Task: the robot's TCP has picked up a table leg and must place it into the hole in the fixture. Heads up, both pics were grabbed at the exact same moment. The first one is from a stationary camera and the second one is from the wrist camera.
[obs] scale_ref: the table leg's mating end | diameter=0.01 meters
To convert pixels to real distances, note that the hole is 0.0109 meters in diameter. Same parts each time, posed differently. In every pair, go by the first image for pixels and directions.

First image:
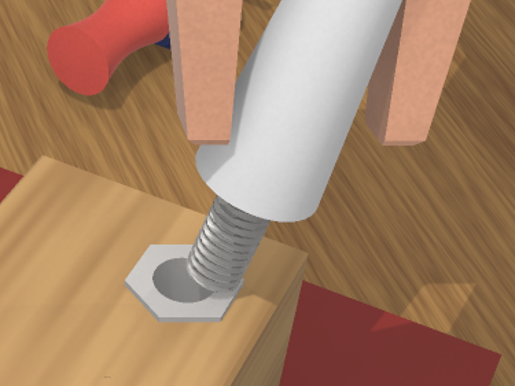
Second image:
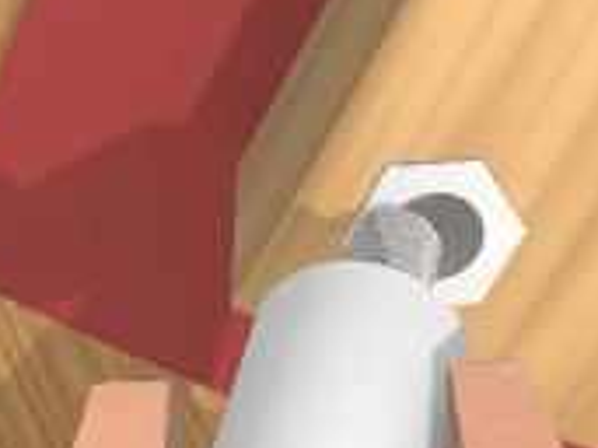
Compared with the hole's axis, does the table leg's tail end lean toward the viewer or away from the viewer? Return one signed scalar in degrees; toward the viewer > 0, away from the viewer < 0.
-7
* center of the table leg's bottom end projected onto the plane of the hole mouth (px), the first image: [210, 280]

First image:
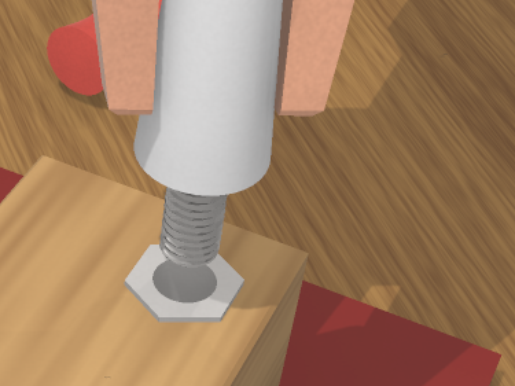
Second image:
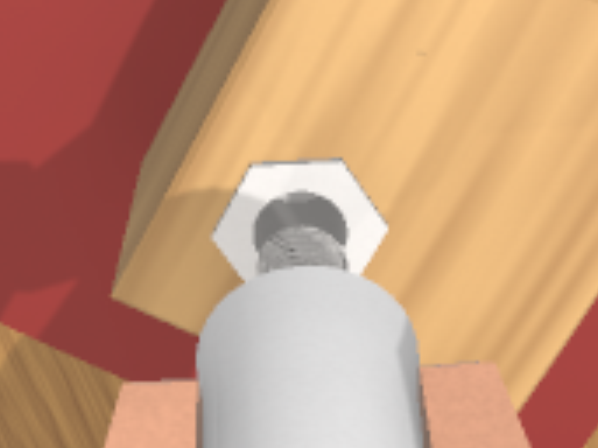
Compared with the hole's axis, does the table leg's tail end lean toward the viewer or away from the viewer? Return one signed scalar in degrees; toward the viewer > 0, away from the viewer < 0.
0
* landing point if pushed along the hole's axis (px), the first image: [184, 280]

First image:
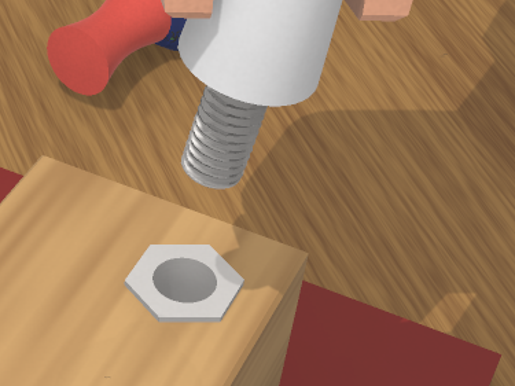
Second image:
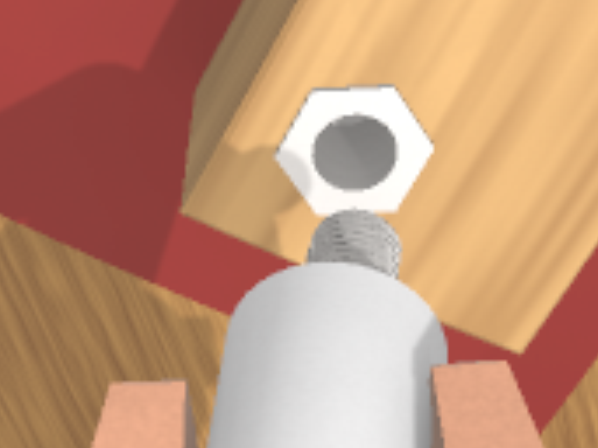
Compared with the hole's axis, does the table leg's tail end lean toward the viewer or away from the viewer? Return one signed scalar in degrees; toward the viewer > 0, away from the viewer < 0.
-2
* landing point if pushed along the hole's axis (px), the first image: [194, 283]

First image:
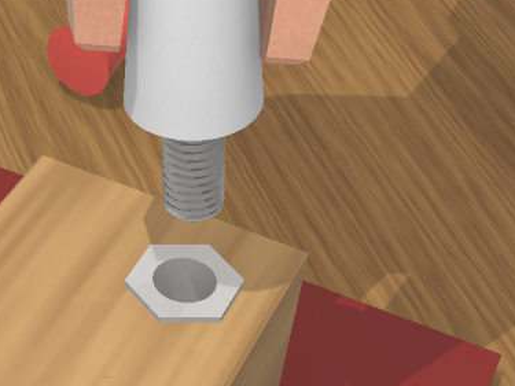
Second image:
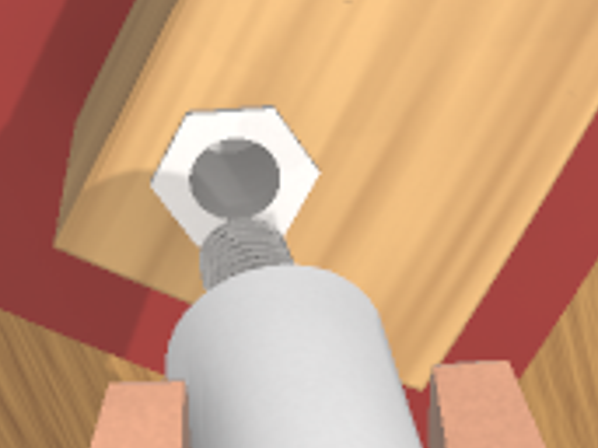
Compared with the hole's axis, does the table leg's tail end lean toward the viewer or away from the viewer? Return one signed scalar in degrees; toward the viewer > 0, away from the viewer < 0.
-1
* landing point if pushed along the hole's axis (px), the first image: [184, 272]
